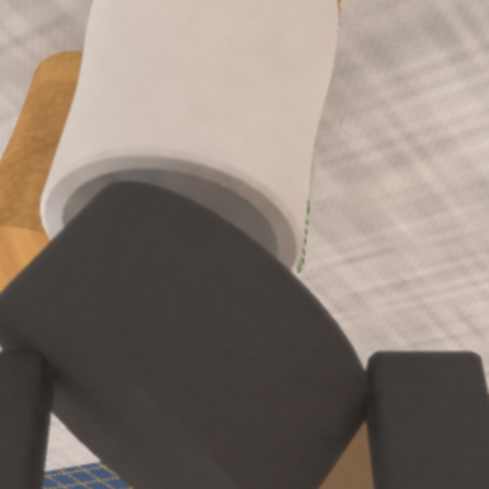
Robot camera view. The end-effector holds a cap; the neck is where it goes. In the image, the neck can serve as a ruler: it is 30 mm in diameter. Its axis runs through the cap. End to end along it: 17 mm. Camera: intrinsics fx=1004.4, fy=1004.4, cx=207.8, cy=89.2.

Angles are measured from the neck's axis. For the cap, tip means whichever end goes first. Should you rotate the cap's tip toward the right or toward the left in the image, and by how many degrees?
Toward the left, 28°
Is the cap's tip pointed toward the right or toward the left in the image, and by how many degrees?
Toward the right, 28°
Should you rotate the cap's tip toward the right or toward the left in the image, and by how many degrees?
Toward the left, 28°
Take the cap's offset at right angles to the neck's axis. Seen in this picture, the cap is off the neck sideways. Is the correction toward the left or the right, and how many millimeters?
Toward the left, 7.4 mm
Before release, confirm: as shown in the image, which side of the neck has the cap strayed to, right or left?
Right
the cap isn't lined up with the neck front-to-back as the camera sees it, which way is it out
forward, toward the camera
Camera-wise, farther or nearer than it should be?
Nearer
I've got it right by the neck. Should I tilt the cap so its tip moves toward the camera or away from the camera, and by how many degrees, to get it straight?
Tip away from the camera, 9°
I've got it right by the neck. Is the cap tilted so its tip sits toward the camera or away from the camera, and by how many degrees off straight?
Tip toward the camera, 9°
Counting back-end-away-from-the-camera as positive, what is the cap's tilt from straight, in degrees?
9 degrees
